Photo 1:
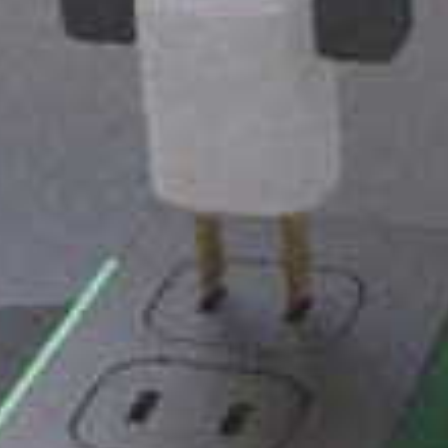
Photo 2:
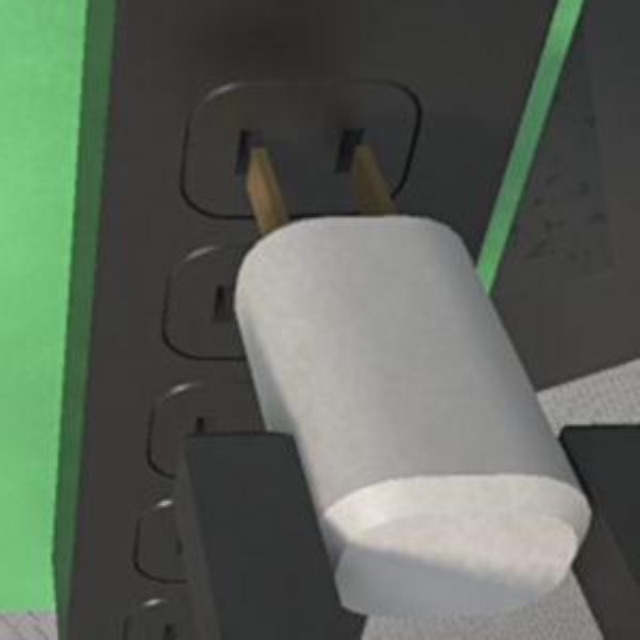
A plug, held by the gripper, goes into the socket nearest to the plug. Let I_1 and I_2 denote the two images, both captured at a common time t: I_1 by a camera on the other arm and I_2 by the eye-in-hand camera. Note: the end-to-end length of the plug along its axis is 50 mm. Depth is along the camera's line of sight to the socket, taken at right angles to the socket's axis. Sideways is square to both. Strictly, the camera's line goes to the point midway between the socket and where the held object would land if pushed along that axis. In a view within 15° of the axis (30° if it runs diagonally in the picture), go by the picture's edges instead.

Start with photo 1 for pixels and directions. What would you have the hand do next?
It's lined up and straight, so push it straight in.
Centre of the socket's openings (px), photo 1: [255, 304]
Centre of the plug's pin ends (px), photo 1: [256, 290]
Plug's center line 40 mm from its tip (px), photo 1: [234, 34]
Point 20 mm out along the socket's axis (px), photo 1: [245, 179]
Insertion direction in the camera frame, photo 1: [0.11, 0.90, 0.41]
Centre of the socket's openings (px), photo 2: [299, 152]
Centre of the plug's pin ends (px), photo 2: [306, 163]
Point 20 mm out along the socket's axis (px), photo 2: [345, 279]
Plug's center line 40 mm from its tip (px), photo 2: [416, 464]
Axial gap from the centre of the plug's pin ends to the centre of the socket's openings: 2 mm
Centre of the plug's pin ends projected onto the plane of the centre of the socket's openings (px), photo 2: [301, 151]
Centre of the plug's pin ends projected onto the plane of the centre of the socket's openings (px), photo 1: [257, 304]
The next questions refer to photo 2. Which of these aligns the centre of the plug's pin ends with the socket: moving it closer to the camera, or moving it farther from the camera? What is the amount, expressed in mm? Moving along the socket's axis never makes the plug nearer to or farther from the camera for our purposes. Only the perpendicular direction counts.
0 mm
